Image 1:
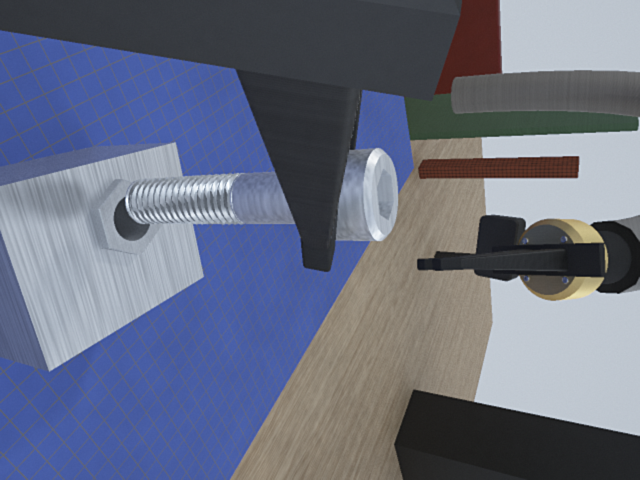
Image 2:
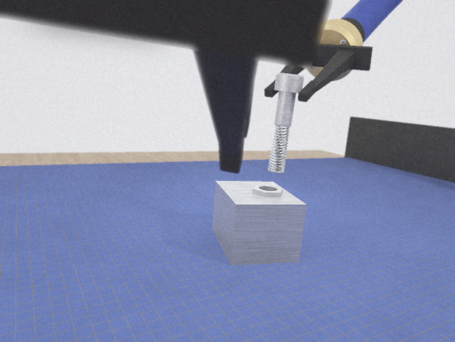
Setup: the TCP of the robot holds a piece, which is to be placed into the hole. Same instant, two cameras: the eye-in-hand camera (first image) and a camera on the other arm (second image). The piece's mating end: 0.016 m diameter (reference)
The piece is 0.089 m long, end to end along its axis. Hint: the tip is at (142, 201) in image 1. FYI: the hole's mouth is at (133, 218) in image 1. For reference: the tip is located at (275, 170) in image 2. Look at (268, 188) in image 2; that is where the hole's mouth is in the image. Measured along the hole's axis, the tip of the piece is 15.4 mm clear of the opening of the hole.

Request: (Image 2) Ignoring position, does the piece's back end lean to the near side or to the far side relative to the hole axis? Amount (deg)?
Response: near side, 2°

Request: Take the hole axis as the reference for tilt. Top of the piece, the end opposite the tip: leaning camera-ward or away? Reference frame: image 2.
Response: Camera-ward

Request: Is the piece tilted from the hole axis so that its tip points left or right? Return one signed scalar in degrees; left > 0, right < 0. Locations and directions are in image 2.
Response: +2

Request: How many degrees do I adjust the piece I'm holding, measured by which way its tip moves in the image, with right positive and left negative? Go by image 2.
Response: 2°

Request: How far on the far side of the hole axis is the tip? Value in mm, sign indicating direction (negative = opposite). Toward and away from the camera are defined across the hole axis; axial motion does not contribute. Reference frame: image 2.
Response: +10

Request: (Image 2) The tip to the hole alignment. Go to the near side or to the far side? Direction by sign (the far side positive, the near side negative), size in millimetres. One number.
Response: -10
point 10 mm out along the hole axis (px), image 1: (151, 219)
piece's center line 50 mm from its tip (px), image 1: (263, 198)
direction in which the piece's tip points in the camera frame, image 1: [-0.89, -0.02, 0.45]
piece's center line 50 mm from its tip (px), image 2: (283, 118)
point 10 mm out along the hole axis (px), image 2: (269, 178)
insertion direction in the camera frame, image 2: [-0.08, 0.98, 0.21]
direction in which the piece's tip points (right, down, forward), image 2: [-0.11, 0.96, 0.24]
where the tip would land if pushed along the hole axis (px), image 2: (274, 186)
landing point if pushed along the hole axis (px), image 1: (111, 200)

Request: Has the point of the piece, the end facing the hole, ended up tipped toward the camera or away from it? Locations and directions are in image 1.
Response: Toward the camera

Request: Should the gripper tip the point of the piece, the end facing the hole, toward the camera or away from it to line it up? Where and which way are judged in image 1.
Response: Away from it
